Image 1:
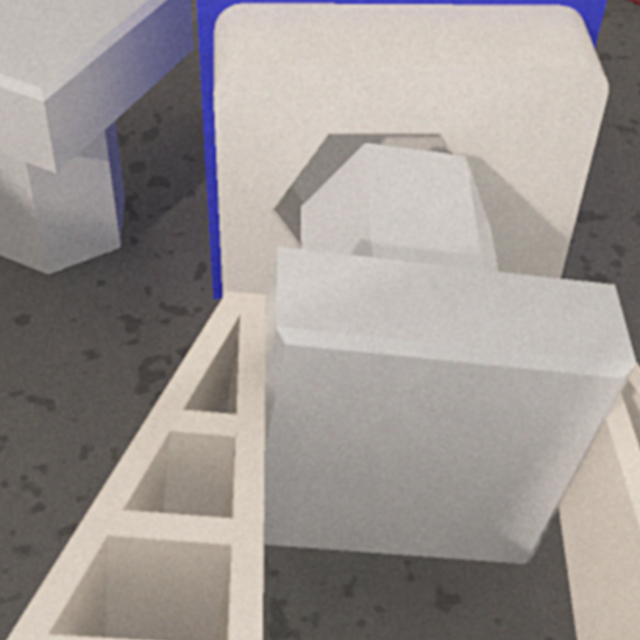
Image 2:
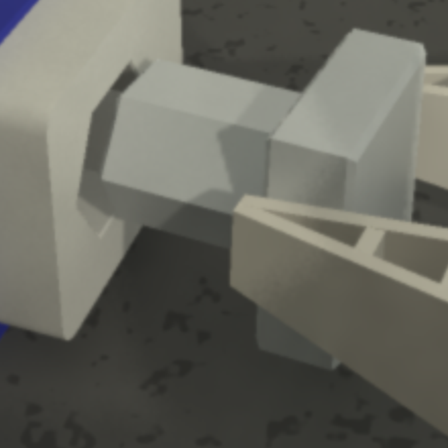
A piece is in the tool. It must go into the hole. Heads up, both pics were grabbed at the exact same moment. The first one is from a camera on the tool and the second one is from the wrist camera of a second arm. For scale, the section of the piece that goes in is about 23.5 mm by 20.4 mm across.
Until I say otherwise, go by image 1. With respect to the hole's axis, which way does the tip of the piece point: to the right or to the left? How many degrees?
right, 2.5°
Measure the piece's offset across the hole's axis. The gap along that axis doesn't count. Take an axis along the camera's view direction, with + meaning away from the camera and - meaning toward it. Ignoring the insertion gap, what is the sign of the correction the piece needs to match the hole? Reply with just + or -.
+
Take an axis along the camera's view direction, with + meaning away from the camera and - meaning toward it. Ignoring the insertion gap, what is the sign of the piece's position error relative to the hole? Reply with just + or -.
-
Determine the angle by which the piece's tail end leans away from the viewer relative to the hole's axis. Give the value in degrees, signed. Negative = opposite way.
-0.4
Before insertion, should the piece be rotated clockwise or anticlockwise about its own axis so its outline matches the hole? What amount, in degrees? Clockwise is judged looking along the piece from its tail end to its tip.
anticlockwise, 7.3°
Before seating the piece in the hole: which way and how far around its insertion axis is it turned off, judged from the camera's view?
clockwise 7.3°
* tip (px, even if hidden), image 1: (397, 213)
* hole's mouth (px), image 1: (378, 210)
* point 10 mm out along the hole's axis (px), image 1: (385, 265)
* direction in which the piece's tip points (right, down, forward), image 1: [-0.03, -0.75, 0.67]
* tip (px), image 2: (133, 136)
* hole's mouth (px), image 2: (115, 149)
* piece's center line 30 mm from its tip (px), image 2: (324, 186)
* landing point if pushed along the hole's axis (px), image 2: (121, 133)
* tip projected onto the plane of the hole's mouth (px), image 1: (395, 202)
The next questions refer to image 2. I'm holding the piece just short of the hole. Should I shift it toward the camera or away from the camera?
I should shift it toward the camera.
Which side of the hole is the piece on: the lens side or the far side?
the far side
